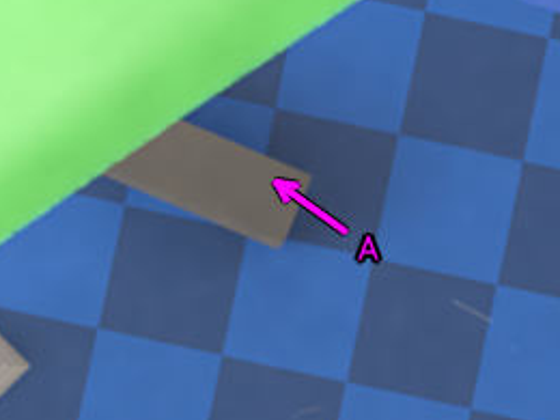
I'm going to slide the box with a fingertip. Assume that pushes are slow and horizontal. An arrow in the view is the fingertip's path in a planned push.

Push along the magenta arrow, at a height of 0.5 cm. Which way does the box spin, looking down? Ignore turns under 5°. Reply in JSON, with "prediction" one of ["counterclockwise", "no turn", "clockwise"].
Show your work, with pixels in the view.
The push goes from (344, 231) to (277, 182).
In the view, it goes mostly left.
The center of mass is at (201, 173). Projected to the push's height, it's at (200, 177).
The push's line passes above the center of mass.
Pushing left, above the center of mass, turns it counterclockwise.
Answer: {"prediction": "counterclockwise"}
